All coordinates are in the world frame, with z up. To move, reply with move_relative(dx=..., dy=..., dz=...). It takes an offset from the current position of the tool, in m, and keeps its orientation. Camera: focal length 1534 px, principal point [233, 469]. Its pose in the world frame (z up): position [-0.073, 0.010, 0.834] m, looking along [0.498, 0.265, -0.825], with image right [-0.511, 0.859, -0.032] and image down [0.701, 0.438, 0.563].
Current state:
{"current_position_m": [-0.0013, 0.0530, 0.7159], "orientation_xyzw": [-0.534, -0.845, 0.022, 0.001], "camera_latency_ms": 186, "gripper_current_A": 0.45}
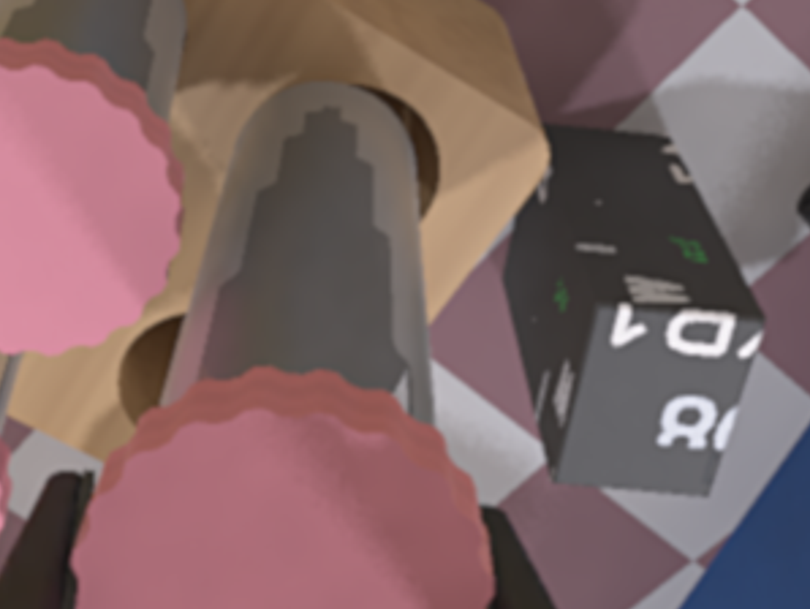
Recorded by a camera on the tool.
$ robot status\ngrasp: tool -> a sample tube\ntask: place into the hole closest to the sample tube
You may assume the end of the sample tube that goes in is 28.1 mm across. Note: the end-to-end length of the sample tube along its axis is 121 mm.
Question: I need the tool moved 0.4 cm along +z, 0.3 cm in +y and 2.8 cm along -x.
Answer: move_relative(dx=-0.0280, dy=0.0030, dz=0.0040)

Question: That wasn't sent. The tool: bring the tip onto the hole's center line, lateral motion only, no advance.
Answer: move_relative(dx=-0.0009, dy=0.0042, dz=0.0000)
